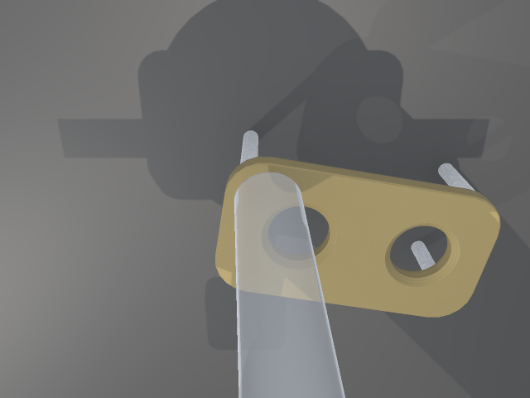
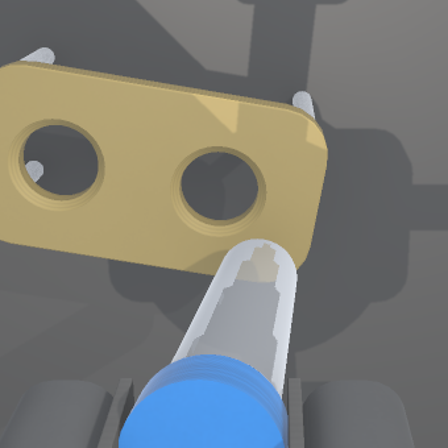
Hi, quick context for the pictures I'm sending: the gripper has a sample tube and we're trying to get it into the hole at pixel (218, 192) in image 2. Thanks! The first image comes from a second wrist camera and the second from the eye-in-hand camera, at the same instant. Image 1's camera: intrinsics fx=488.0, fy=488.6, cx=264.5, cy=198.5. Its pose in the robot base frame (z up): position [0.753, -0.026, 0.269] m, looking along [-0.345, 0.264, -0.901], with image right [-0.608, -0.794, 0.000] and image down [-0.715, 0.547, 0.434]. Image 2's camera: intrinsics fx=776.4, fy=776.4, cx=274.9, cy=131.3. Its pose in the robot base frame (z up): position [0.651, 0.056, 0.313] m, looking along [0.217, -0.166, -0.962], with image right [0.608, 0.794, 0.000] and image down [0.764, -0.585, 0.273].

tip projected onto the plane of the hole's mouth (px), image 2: (259, 259)
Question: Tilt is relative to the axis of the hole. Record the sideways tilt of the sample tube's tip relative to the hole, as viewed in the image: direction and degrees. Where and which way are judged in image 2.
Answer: Right, 5°
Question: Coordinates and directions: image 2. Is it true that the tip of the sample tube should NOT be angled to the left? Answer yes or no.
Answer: no
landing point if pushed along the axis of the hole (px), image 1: (267, 184)
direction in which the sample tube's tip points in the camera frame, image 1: [-0.07, -0.59, 0.81]
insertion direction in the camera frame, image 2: [0.00, -0.27, 0.96]
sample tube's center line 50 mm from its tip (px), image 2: (230, 365)
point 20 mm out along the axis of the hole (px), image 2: (211, 227)
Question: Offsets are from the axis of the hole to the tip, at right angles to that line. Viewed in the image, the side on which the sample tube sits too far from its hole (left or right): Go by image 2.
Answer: Right
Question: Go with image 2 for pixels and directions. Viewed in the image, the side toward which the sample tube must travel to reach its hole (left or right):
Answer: Left
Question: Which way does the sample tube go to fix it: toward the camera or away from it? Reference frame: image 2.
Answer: Toward the camera, 15.2 mm.
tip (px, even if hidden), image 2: (258, 275)
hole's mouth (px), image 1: (299, 237)
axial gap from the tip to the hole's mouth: 8.5 mm
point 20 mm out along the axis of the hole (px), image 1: (304, 278)
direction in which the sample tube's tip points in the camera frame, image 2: [0.07, -0.10, 0.99]
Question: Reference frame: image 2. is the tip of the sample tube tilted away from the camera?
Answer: yes
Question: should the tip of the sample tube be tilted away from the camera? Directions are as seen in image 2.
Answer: no
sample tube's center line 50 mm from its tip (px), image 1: (288, 368)
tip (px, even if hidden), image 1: (267, 198)
